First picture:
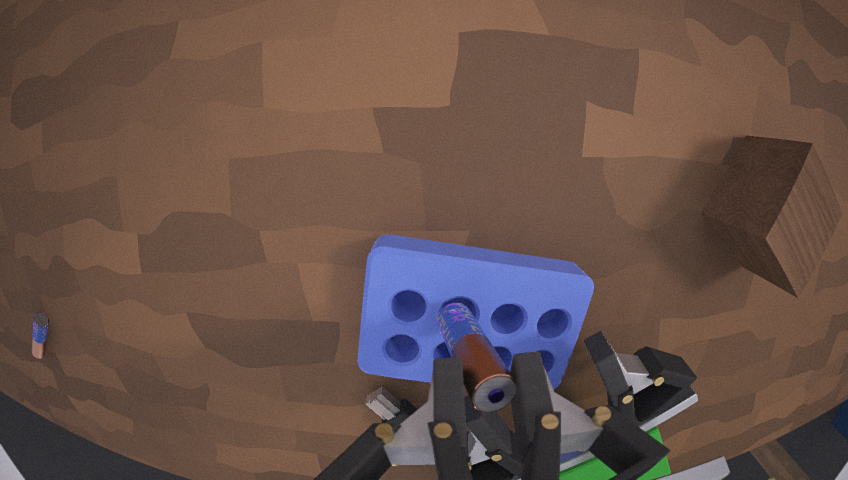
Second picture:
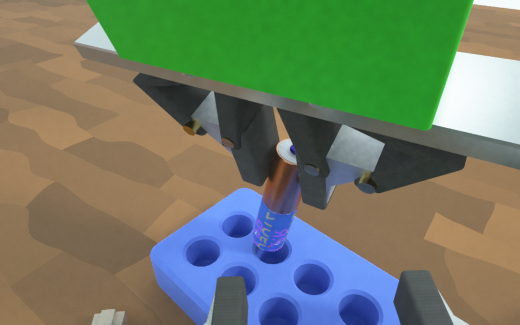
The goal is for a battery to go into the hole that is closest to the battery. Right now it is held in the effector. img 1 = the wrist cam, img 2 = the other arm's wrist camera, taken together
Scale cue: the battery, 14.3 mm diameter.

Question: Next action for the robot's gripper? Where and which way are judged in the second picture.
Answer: Tilt the battery's back end 10° left and 5° away from the camera, pivoting on its leading end. Move the battery 2 mm right and 2 mm towards the camera. Then push it straight in.
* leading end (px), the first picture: [453, 318]
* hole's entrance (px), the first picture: [459, 314]
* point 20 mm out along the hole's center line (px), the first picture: [463, 339]
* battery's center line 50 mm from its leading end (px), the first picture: [495, 394]
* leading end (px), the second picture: [268, 237]
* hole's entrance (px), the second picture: [272, 248]
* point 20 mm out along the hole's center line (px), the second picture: [273, 215]
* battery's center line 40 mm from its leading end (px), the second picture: [289, 172]
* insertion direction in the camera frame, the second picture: [-0.02, 0.80, 0.60]
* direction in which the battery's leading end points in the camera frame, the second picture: [-0.18, 0.73, 0.66]
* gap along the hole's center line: 5 mm
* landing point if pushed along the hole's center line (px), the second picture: [268, 244]
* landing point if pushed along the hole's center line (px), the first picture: [453, 313]
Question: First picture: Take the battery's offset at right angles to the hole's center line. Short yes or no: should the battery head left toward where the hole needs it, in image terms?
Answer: No
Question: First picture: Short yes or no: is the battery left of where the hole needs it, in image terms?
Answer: Yes
